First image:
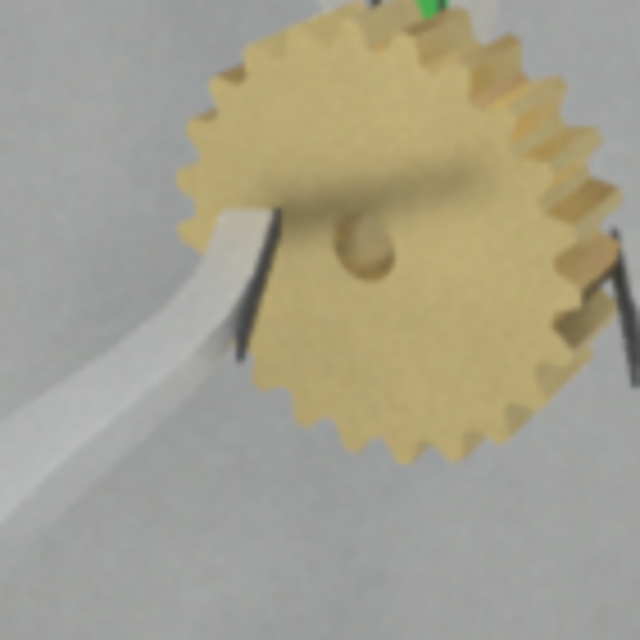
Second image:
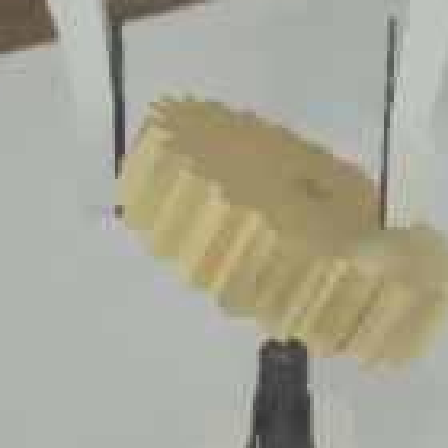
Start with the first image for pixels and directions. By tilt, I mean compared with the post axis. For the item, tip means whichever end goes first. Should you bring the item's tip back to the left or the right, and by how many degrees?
The left, 26.8°
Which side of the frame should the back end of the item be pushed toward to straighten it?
Right
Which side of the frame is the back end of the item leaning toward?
Left
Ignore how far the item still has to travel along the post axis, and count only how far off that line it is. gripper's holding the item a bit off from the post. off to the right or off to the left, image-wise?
to the right
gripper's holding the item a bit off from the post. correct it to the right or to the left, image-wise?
to the left
